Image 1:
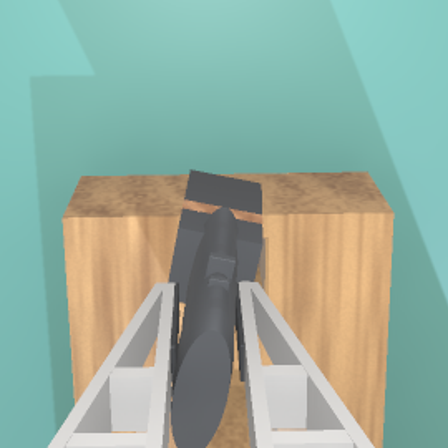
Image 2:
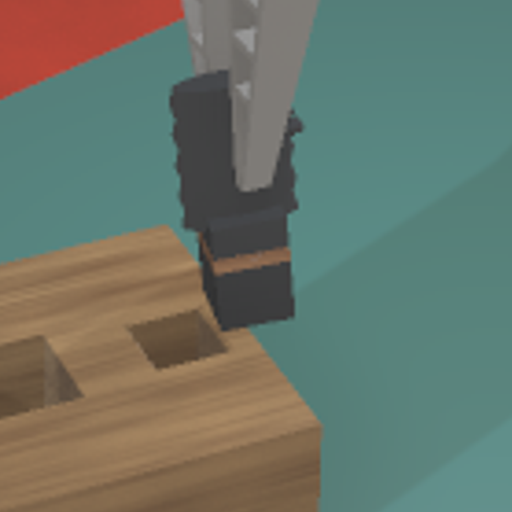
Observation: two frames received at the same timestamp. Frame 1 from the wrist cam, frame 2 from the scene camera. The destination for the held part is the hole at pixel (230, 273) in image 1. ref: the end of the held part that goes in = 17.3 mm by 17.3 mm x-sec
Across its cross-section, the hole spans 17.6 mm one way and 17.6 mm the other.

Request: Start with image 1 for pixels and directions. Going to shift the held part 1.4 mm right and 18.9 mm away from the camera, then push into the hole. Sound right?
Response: No. Tilt the held part's rear end 5° right and 4° towards the camera, pivoting on its tip. Turn it 11° counterclockwise, as seen from its rear end. Then make that move, and slide it straight in.
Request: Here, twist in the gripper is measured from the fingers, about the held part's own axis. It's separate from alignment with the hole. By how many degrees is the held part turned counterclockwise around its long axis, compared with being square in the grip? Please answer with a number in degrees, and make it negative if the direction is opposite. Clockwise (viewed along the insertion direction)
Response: -11
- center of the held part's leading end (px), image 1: (219, 206)
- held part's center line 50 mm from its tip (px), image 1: (204, 354)
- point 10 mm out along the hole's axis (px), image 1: (232, 296)
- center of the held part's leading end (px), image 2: (248, 305)
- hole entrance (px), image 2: (177, 336)
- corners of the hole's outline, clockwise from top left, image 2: (125, 323), (197, 305), (230, 349), (157, 367)
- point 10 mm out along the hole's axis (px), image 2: (177, 299)
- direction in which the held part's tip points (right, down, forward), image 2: [0.12, 0.91, 0.41]
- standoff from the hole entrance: 1.3 mm
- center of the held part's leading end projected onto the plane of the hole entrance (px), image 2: (248, 310)
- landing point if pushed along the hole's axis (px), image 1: (219, 203)
